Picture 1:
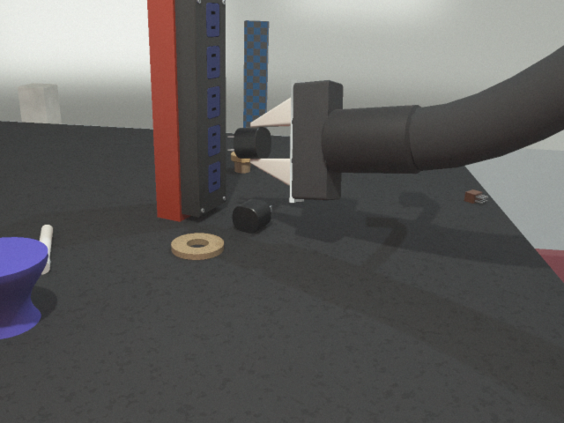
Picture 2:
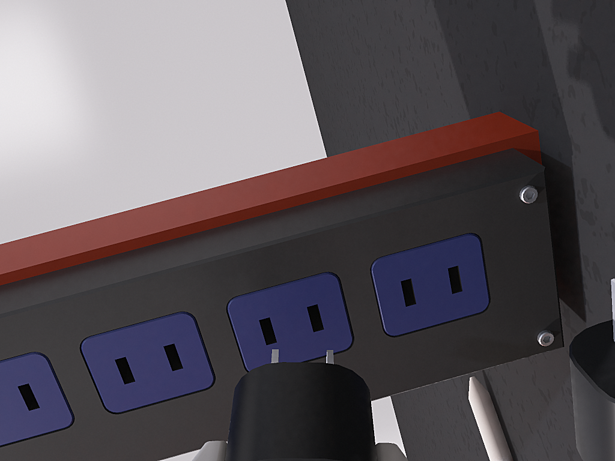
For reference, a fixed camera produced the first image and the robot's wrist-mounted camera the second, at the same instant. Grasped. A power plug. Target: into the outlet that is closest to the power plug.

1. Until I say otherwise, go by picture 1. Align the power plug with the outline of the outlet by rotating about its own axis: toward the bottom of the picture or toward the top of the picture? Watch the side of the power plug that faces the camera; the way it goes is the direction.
Down
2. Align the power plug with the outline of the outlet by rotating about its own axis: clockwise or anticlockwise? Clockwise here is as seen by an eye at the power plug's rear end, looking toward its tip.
Anticlockwise
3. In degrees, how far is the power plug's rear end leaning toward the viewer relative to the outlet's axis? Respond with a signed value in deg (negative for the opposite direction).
11.0
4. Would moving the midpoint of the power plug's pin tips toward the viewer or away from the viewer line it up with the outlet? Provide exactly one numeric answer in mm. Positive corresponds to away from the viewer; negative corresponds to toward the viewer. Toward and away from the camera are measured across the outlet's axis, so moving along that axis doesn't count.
0
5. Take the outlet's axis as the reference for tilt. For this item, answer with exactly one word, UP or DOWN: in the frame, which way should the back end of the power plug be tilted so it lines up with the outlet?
DOWN
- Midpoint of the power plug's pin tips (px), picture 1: (229, 143)
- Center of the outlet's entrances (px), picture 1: (214, 140)
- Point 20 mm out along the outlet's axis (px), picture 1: (231, 143)
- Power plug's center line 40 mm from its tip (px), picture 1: (262, 142)
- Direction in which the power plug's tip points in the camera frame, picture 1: [-0.83, -0.05, 0.55]
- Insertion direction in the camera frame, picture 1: [-0.91, -0.17, 0.38]
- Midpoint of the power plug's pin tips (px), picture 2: (302, 358)
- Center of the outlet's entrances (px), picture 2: (291, 324)
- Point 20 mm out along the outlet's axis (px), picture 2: (301, 365)
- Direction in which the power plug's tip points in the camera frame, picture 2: [0.00, -0.52, 0.85]
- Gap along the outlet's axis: 17 mm
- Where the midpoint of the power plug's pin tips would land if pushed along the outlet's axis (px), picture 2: (294, 324)
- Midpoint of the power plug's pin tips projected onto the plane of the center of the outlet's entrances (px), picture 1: (214, 141)
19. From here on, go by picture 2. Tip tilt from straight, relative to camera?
9.1° toward the camera.
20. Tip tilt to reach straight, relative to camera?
9.1° away from the camera.
